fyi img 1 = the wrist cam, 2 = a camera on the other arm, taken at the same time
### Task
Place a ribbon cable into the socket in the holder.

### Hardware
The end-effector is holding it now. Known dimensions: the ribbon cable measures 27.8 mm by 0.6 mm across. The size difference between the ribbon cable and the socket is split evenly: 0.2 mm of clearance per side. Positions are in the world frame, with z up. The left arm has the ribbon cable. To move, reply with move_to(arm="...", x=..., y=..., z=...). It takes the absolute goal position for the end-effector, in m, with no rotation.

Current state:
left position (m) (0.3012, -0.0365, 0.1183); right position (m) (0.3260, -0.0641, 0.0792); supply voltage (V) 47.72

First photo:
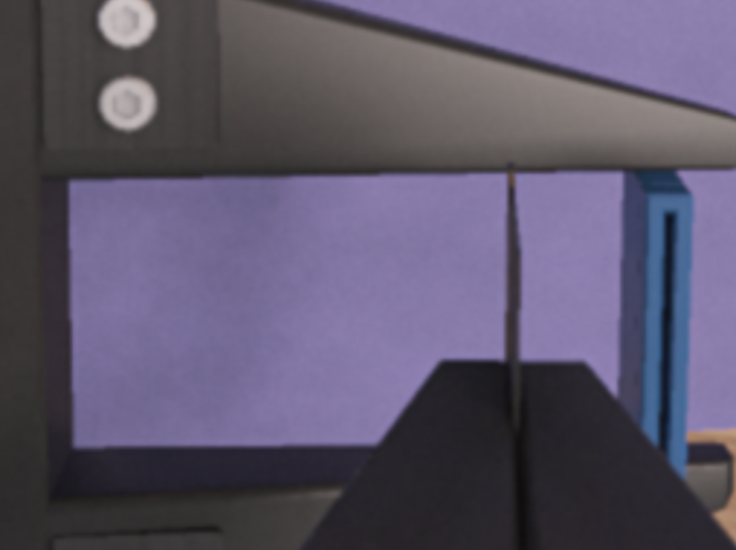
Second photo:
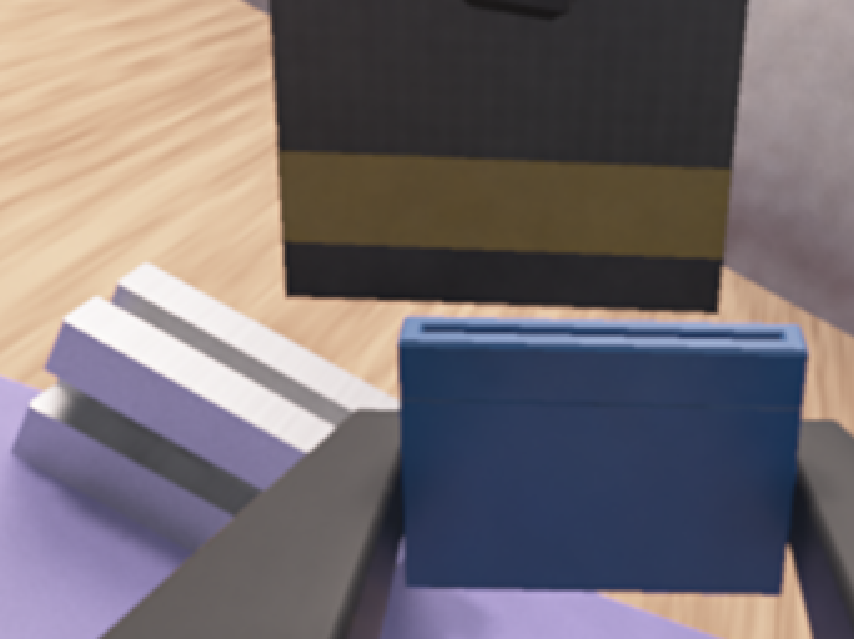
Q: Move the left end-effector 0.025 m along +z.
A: move_to(arm="left", x=0.3012, y=-0.0365, z=0.1433)
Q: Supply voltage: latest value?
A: 47.72 V
